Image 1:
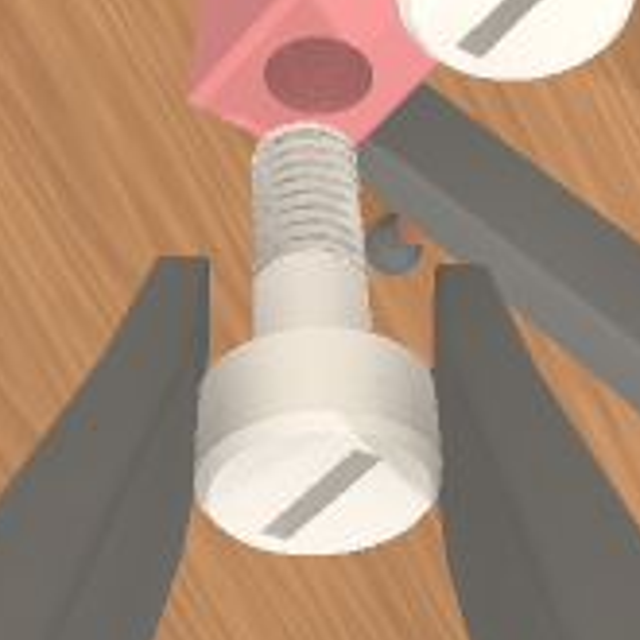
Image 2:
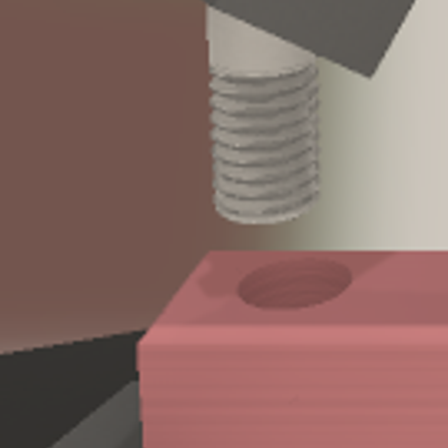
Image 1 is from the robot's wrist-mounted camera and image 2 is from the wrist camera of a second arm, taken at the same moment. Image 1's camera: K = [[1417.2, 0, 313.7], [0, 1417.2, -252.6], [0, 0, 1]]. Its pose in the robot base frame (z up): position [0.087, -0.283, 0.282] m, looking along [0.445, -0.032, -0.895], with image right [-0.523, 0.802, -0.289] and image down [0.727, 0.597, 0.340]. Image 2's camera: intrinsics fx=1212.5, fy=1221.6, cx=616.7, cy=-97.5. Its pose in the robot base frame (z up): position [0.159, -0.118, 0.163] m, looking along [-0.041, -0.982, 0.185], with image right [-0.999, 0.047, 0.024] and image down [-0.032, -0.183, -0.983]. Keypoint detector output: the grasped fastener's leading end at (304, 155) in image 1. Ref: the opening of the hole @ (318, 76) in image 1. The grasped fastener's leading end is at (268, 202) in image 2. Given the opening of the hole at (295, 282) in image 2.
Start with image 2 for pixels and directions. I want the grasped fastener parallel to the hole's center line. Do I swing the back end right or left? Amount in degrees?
left, 1°
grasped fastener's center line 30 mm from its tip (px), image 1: (315, 402)
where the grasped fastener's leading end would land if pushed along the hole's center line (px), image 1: (307, 90)
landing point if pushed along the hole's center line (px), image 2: (271, 283)
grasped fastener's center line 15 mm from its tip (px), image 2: (264, 76)
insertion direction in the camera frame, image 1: [0.03, -0.55, 0.84]
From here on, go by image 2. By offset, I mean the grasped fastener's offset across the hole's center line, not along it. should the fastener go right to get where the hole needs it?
yes
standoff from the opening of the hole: 9.8 mm
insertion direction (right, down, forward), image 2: [0.00, 0.99, 0.15]
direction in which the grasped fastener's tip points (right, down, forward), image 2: [-0.04, 0.98, 0.21]
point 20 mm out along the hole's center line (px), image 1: (313, 215)
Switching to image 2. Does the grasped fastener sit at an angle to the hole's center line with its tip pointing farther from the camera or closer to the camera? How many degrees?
farther, 4°
